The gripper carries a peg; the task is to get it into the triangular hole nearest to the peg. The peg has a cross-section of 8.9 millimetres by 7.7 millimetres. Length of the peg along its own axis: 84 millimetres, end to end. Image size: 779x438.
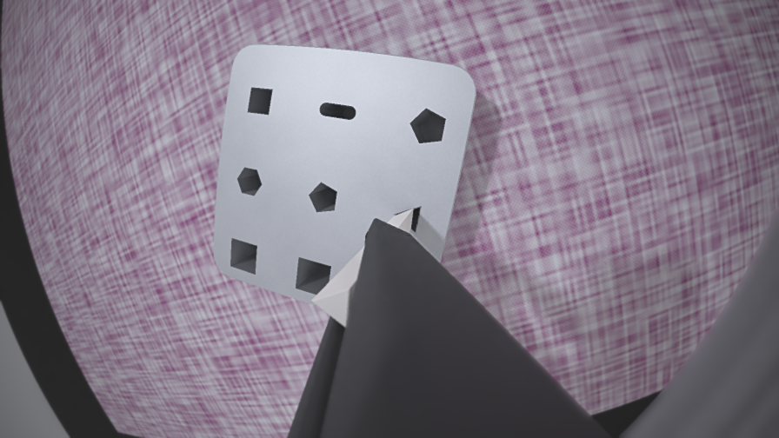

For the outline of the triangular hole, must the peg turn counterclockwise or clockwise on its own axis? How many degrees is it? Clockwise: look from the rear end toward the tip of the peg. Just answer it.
clockwise, 5°
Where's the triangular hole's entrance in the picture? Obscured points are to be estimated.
[410, 218]
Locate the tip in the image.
[406, 218]
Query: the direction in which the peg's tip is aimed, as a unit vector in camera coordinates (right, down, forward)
[0.22, -0.21, 0.95]
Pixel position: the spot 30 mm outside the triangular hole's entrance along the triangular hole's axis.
[396, 236]
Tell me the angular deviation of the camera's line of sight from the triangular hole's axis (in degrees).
14°
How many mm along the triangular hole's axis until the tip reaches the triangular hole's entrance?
Can't tell exactly from nearly end-on: probably 0 to 4 mm. A look from the side would settle it.
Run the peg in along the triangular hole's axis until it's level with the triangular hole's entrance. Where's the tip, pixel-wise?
[406, 217]
